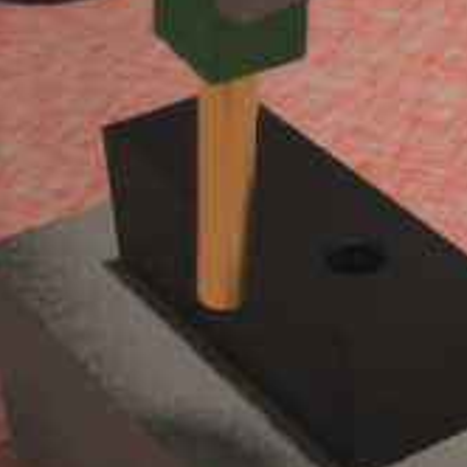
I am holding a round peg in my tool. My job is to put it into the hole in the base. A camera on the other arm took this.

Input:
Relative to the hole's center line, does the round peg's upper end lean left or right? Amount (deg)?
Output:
5° right
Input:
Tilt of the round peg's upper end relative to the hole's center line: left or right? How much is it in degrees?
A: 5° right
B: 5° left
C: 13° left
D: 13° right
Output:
A
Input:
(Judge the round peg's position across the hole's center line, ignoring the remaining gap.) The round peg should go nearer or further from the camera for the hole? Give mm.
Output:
Further, 12 mm.
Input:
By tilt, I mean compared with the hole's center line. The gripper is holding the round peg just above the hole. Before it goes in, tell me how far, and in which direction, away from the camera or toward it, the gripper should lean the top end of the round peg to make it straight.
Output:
5 degrees, away from the camera
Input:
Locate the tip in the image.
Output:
(223, 298)
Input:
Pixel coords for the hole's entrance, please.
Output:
(354, 255)
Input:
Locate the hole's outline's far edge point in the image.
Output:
(352, 239)
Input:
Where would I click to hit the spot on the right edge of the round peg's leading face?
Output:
(242, 298)
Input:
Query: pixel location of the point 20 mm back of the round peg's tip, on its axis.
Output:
(226, 179)
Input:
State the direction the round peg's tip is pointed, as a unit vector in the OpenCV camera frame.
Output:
[-0.09, 0.74, 0.67]
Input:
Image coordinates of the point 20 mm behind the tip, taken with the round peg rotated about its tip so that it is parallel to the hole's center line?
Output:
(211, 172)
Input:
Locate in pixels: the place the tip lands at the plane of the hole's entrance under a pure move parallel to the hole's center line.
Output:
(224, 312)
